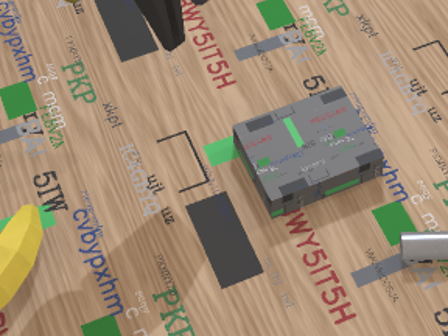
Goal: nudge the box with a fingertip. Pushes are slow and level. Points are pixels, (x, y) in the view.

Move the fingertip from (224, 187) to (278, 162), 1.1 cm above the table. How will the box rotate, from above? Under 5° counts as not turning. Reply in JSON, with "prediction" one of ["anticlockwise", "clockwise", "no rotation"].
{"prediction": "no rotation"}
